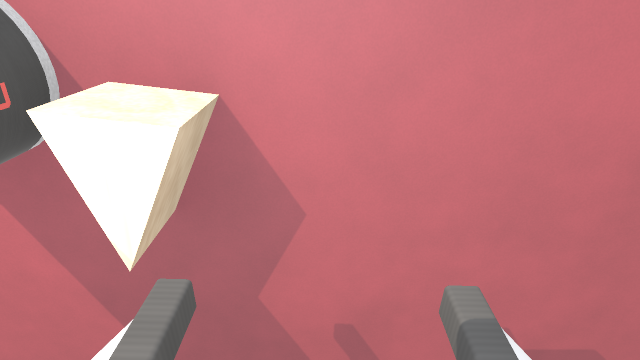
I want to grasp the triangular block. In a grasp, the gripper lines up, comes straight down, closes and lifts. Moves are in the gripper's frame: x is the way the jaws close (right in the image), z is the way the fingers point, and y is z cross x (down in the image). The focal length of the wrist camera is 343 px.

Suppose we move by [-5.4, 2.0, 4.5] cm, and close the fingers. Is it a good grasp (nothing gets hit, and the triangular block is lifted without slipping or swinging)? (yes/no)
no

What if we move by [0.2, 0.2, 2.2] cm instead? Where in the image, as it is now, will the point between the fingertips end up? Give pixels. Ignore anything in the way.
[324, 249]
